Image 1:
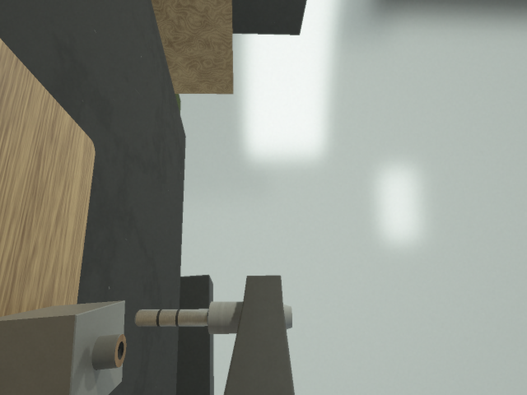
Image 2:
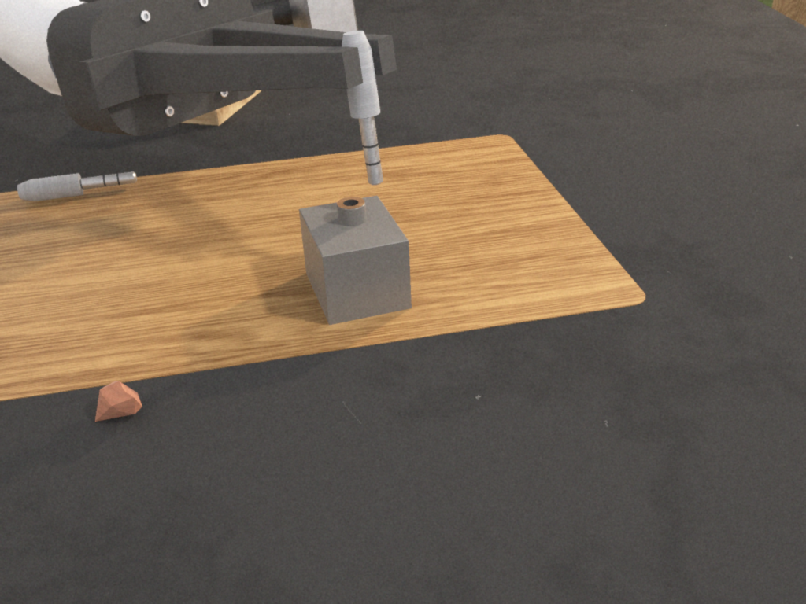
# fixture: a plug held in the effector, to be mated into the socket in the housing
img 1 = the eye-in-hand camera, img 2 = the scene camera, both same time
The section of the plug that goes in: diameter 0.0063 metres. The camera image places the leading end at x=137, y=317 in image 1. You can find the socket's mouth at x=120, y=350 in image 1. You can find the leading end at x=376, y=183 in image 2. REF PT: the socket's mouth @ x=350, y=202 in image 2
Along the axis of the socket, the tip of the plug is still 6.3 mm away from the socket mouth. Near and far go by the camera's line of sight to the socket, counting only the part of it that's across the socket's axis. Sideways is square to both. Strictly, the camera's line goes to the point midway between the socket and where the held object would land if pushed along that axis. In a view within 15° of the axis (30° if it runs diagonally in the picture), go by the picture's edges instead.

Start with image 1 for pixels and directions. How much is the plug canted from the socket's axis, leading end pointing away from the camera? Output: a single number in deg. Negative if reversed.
6
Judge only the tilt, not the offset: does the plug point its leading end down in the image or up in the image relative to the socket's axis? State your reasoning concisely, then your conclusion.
Leading end at x=137, y=317
50 mm back along its center line: x=260, y=317
If it were straight, that would be at x=260, y=307
The difference has a component of 9.8 px down in the image
At about 2.58 px/mm, that's 9.8 / 2.58 = 3.8 mm
Its rear end leans asin(3.8 / 50) = 4° that way, so its leading end points up in the image
So: up
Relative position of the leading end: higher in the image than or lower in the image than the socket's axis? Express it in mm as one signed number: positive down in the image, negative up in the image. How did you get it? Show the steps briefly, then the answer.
Leading end at x=137, y=317, socket at x=120, y=350
Gap along the axis ≈ 6.3 mm
Pushed straight in, it lands at x=120, y=319
Its miss has a component of 31.5 px up in the image
Scale that way ≈ 2.75 px/mm
Offset = 31.5 / 2.75 = 11.5 mm
So: -11.5
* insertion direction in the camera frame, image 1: [-0.99, 0.04, -0.12]
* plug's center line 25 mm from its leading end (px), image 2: x=367, y=126
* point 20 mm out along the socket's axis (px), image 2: x=347, y=158
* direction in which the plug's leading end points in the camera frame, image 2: [0.13, 0.88, 0.45]
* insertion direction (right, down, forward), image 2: [0.04, 0.84, 0.54]
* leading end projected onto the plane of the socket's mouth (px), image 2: x=376, y=197
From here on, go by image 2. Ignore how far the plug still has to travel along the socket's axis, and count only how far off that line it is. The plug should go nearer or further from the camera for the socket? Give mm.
Nearer, 4.0 mm.
